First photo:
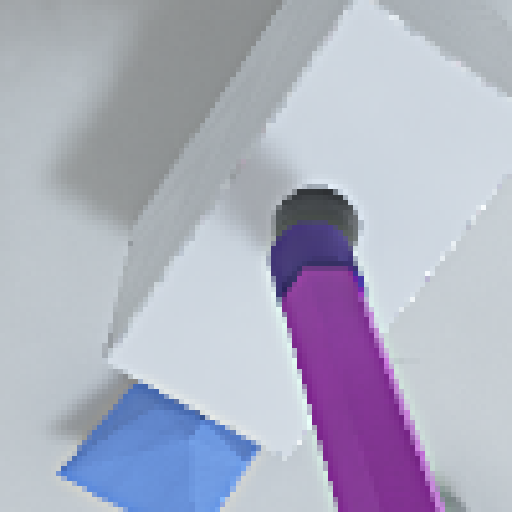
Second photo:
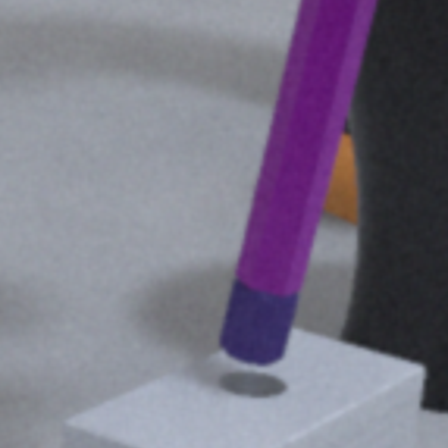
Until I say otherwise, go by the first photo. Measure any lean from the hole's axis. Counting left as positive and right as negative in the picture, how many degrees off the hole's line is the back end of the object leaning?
-8°

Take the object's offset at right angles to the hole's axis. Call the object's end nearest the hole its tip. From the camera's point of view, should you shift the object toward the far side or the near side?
The near side

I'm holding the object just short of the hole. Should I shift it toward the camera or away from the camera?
I should shift it toward the camera.

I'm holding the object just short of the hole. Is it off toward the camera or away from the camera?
It's off away from the camera.

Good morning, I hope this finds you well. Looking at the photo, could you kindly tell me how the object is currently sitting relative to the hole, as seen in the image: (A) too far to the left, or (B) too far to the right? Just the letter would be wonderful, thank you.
A

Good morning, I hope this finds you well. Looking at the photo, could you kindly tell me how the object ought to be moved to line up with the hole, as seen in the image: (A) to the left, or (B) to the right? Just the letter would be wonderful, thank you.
B
